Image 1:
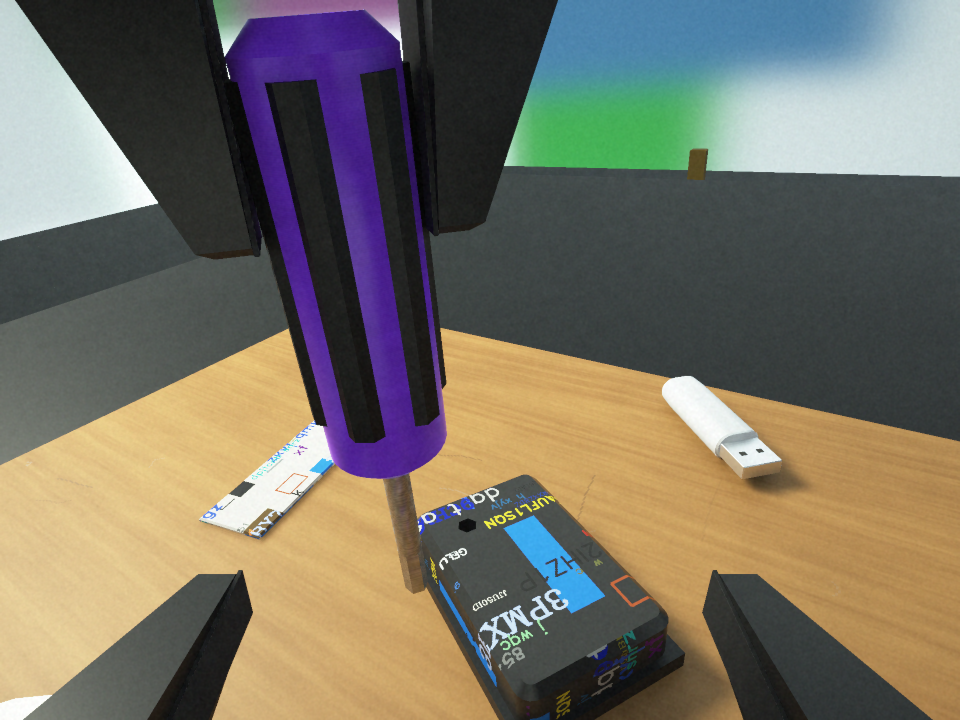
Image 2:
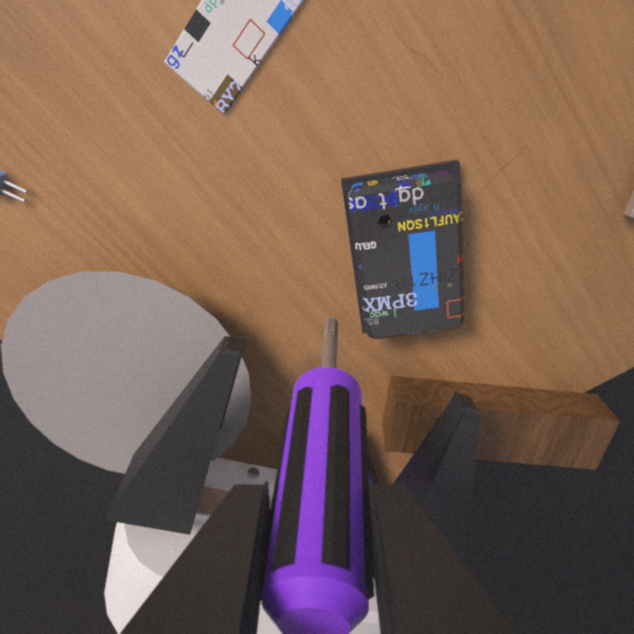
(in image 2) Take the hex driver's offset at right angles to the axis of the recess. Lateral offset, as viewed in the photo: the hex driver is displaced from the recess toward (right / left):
Left
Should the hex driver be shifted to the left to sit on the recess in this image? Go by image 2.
No
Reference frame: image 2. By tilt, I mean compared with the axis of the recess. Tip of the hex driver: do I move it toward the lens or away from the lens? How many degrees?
Away from the lens, 4°
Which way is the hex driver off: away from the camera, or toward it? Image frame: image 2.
away
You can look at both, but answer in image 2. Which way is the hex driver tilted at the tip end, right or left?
Right
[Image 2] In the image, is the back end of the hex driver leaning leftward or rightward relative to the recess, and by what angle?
Leftward, 2°
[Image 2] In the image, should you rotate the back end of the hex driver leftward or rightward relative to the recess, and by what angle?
Rightward, 2°
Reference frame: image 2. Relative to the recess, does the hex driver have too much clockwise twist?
Yes.
